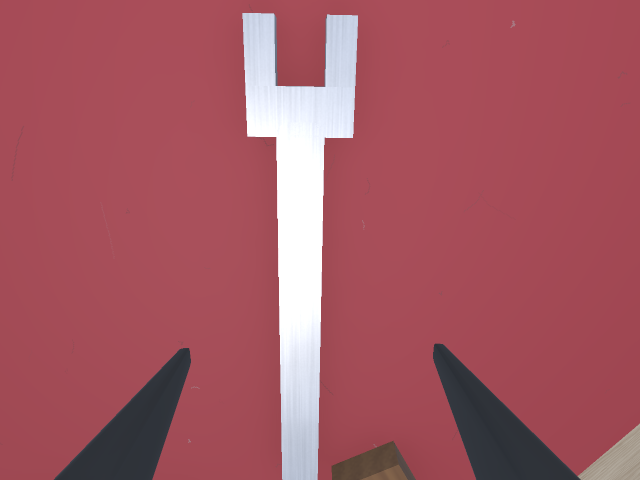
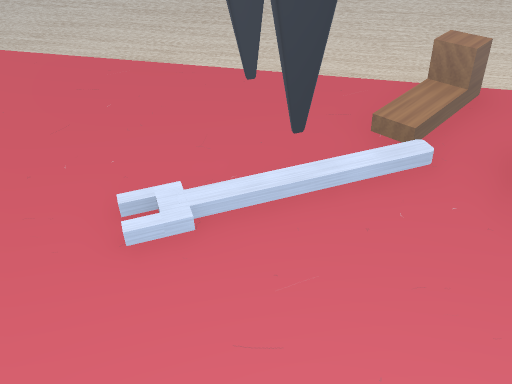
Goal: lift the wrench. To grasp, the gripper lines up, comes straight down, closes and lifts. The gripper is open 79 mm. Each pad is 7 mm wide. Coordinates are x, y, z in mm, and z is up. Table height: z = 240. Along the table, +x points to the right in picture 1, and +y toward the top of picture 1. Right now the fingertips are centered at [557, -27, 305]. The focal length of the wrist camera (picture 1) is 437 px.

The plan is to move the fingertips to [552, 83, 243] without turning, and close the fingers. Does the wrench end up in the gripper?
No
